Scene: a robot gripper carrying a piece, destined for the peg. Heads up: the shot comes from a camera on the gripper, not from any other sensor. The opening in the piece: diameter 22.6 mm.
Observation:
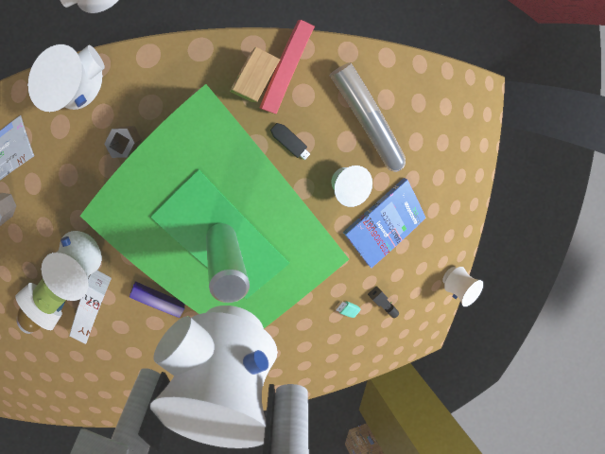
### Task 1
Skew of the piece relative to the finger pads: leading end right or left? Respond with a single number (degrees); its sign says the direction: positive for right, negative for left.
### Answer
0

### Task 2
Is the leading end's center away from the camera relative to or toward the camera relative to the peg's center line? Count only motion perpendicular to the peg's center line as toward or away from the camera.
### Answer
Away

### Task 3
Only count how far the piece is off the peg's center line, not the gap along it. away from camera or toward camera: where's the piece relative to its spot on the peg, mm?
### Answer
away from camera, 11.1 mm

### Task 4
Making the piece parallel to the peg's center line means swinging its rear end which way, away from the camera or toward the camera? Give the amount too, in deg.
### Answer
2 degrees toward

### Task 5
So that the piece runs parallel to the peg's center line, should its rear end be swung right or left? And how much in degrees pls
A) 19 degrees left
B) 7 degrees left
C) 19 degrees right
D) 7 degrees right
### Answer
C

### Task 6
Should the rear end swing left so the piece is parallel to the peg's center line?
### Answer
No

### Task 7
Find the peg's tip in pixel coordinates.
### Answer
(229, 289)

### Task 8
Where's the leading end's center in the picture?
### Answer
(232, 327)

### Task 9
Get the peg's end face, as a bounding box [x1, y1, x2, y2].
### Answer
[213, 275, 246, 302]

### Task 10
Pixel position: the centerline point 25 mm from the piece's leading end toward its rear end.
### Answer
(222, 368)

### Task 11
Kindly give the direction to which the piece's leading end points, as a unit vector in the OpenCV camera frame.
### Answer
[0.00, -0.45, 0.89]

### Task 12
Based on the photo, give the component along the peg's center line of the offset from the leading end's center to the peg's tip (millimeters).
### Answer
17.7

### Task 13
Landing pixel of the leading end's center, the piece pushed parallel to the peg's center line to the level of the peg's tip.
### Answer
(228, 305)
